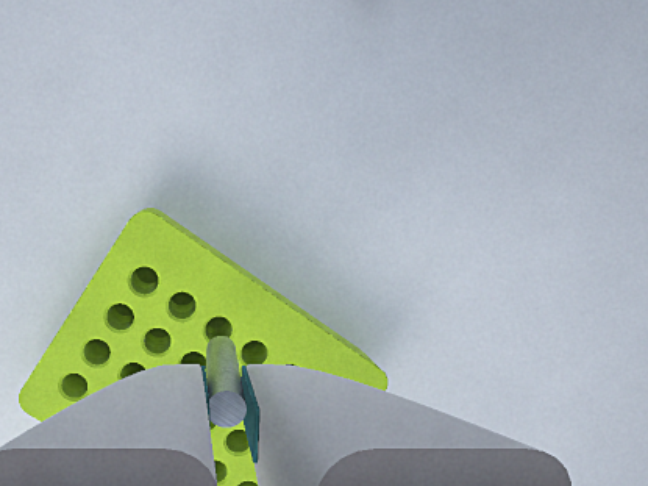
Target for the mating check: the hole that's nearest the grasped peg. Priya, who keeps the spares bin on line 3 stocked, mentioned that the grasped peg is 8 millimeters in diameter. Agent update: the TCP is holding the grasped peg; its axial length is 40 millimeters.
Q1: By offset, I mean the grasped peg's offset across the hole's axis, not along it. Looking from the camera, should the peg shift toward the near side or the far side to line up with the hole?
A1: Near side
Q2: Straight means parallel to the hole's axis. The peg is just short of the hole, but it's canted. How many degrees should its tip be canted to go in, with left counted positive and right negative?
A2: +2°
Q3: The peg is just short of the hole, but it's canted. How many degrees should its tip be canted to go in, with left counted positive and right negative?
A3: +2°
